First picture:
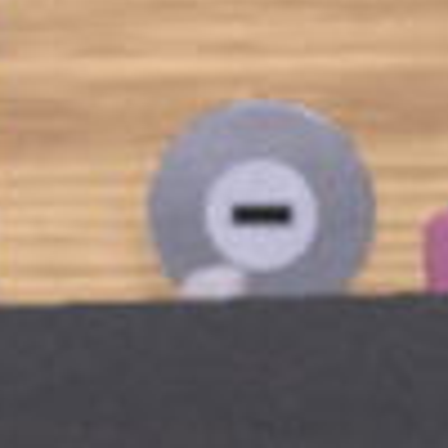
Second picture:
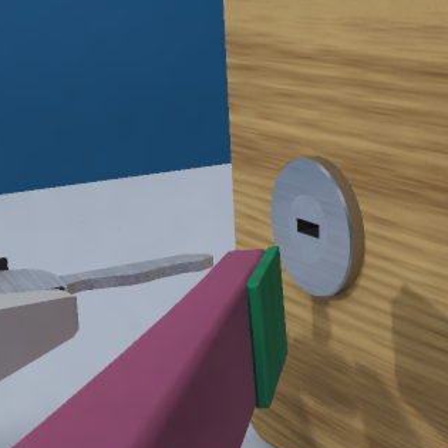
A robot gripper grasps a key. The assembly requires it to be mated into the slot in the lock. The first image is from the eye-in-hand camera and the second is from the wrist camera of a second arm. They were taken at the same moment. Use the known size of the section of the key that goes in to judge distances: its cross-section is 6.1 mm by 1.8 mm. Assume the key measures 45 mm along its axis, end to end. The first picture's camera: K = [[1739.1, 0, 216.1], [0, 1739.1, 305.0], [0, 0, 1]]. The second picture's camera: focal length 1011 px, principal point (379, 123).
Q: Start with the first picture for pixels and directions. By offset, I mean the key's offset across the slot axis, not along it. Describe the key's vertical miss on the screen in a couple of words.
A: Too far down

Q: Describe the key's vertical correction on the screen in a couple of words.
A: Move it up

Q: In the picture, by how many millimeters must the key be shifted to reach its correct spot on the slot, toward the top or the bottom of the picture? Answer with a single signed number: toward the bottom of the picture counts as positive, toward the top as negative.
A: -2.8 mm

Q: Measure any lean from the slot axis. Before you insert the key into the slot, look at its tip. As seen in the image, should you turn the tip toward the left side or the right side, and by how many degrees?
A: The left side, 5.5 degrees

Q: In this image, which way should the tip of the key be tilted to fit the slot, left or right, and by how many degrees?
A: Left, 5.5 degrees

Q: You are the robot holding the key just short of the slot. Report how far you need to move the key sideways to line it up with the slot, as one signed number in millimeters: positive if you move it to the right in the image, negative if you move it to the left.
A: +3.0 mm

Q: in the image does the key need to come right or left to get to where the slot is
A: right
